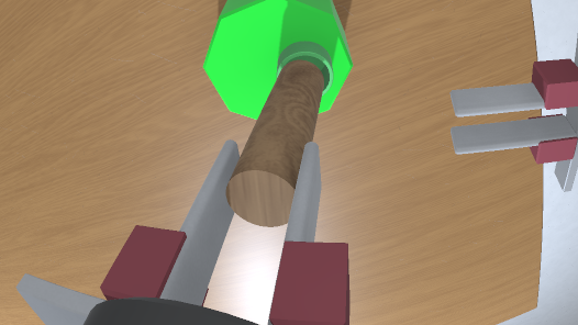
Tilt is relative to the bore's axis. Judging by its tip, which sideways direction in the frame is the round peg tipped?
Right
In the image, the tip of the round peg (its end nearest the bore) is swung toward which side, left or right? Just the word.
right
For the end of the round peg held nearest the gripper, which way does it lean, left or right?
left
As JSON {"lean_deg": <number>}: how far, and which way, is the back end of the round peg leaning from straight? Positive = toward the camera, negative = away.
{"lean_deg": 7.0}
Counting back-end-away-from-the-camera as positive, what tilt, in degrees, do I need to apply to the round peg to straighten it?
7.0 degrees
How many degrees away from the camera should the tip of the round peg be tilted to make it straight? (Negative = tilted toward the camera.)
-7.0°
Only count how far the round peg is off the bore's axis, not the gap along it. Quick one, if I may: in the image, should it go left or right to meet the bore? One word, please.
right
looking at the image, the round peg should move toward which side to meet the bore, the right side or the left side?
the right side
